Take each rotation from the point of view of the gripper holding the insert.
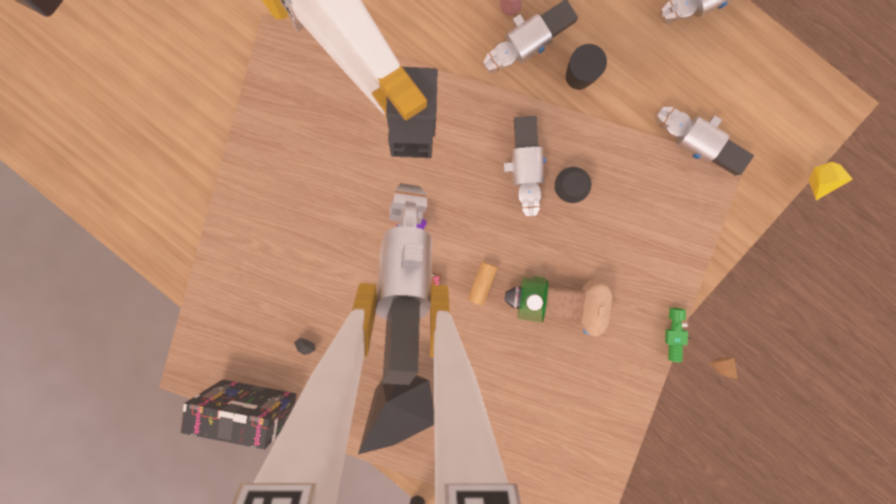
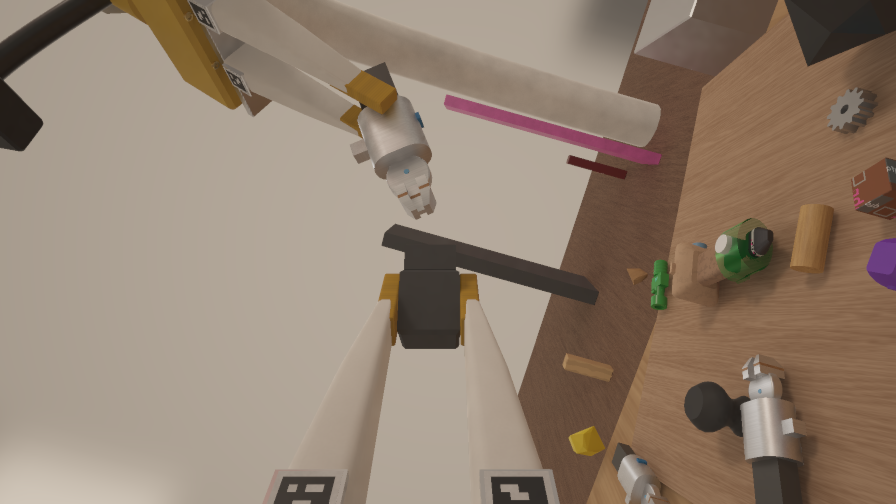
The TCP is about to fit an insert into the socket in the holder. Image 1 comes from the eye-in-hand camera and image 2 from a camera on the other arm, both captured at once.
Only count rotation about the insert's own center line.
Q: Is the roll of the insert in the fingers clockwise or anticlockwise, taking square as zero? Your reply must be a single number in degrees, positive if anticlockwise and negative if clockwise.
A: -11
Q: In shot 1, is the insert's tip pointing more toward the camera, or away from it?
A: away
